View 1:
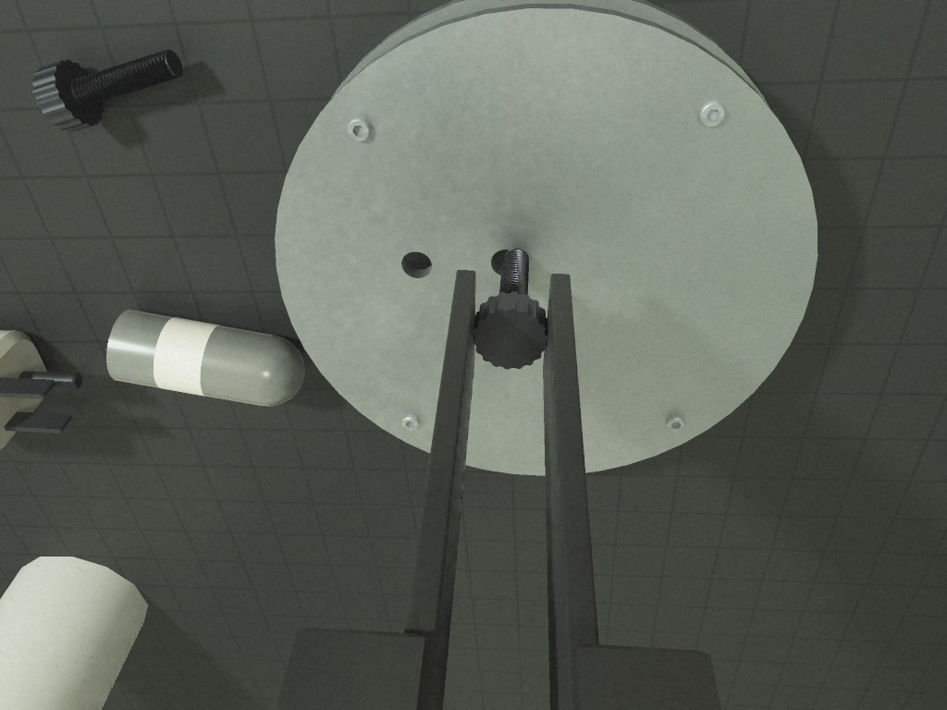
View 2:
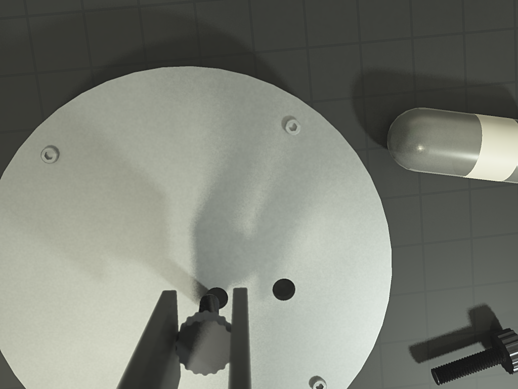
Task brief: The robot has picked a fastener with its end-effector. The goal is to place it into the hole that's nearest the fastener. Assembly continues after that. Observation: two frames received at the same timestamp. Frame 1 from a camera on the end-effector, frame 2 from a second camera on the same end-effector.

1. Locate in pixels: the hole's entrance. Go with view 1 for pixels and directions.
[506, 263]
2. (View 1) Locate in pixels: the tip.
[516, 259]
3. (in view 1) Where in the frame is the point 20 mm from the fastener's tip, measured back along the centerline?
[512, 309]
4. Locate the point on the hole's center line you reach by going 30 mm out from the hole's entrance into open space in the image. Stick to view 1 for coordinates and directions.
[498, 342]
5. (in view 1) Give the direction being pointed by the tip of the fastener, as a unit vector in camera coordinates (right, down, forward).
[0.08, -0.61, 0.79]
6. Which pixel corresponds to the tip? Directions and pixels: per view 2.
[209, 302]
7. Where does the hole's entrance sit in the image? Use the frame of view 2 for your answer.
[216, 298]
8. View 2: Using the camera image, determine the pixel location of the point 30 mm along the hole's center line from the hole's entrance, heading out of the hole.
[214, 340]
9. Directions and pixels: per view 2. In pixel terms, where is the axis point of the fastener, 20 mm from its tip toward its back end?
[206, 330]
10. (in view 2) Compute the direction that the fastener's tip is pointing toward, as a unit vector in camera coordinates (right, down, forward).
[-0.06, -0.15, 0.99]
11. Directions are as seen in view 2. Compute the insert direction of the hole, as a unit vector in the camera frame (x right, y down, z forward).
[-0.06, -0.14, 0.99]
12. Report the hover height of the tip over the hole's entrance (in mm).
0.2
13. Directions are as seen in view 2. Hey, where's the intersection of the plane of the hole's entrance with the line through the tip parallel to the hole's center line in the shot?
[209, 302]
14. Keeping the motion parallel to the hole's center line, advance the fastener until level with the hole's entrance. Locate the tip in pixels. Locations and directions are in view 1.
[516, 258]
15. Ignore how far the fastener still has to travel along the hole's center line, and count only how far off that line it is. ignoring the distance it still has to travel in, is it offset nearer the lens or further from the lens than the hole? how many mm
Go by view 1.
nearer the lens, 1.3 mm
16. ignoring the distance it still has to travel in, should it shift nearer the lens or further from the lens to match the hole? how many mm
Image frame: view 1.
further from the lens, 1.3 mm
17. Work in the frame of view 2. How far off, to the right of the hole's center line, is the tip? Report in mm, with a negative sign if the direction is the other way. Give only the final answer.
-2.0
